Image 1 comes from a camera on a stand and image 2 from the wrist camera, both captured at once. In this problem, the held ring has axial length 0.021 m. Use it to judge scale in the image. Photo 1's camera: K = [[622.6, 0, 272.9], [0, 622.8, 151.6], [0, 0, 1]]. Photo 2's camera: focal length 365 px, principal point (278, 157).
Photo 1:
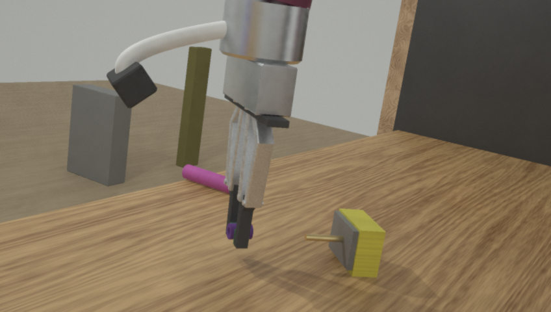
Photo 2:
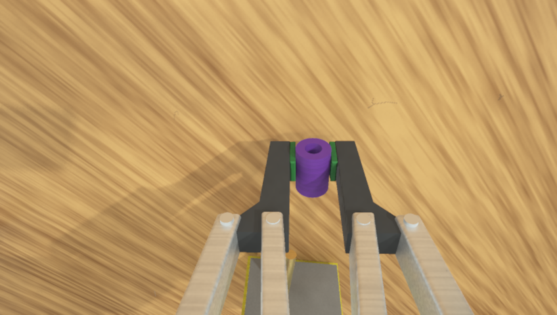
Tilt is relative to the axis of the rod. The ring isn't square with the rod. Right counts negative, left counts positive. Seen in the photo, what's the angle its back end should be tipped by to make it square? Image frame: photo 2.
-6.8°

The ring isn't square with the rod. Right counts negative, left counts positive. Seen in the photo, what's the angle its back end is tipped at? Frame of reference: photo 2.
6.8°

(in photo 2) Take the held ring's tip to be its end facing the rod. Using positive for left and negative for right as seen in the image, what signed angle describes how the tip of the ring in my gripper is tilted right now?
-6.8°

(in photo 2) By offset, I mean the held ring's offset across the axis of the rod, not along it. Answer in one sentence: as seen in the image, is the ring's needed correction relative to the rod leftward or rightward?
Its needed correction is leftward.

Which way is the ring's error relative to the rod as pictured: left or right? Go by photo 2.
Right
